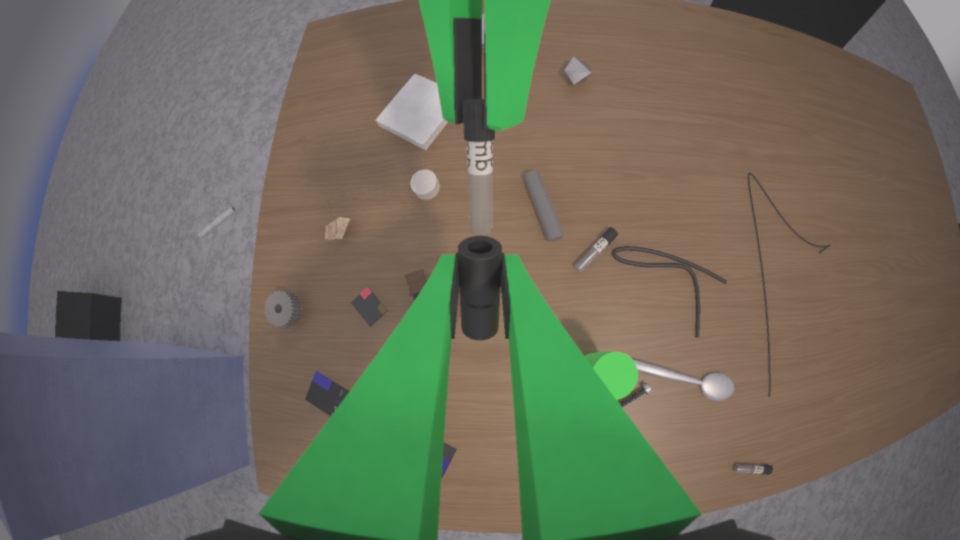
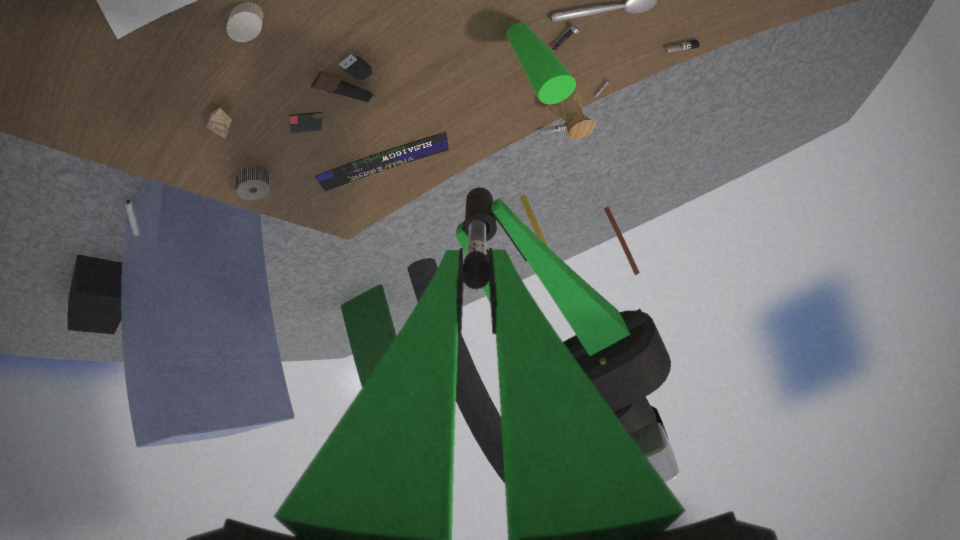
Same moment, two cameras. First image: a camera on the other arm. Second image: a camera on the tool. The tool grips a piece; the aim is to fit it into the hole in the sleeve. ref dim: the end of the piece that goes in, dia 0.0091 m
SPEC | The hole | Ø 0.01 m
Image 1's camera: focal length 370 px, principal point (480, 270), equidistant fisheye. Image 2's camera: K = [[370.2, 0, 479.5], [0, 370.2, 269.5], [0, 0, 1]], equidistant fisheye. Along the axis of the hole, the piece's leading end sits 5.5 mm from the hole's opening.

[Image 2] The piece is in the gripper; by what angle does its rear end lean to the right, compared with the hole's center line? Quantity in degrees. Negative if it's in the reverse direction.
-1.2
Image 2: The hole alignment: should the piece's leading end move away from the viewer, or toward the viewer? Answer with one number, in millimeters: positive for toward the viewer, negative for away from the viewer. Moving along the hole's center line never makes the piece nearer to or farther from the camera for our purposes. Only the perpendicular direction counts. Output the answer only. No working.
-4
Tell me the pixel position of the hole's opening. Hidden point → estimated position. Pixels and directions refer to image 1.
(480, 246)
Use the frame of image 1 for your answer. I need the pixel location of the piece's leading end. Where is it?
(481, 229)
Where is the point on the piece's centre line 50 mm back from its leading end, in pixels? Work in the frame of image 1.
(478, 107)
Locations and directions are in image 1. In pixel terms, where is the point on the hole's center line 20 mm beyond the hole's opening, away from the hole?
(480, 202)
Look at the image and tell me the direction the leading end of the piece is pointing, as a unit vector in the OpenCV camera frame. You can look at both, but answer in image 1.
[0.02, 0.81, 0.58]
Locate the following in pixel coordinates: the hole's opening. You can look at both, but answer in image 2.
(480, 228)
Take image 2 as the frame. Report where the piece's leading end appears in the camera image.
(477, 226)
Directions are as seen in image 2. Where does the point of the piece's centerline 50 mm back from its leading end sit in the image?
(476, 275)
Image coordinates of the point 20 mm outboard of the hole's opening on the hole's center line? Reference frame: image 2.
(481, 244)
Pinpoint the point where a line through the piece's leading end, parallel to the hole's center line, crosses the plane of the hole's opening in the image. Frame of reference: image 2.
(477, 222)
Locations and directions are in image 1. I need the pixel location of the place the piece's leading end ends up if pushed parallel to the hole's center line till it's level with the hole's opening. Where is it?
(481, 241)
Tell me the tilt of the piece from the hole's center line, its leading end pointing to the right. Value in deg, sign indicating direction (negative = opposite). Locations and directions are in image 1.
1.0
